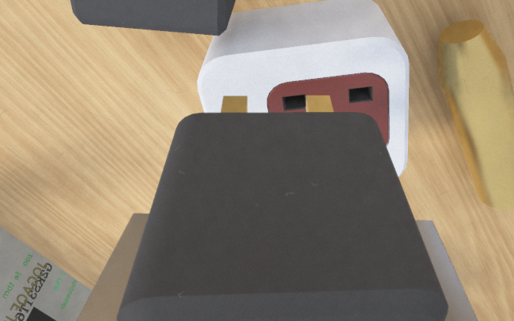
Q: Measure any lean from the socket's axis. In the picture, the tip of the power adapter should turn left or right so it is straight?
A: right
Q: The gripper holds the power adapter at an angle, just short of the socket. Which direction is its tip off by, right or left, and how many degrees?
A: Left, 2 degrees
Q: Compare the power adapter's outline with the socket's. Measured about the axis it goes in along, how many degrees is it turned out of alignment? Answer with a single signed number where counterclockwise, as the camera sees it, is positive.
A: -9 degrees
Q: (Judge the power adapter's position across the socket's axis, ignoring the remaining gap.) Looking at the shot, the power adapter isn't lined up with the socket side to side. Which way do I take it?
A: Right
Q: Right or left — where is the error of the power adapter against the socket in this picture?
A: Left
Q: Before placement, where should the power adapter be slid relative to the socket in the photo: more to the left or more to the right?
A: It should be slid more to the right.
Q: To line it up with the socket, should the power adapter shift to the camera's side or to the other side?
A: the other side
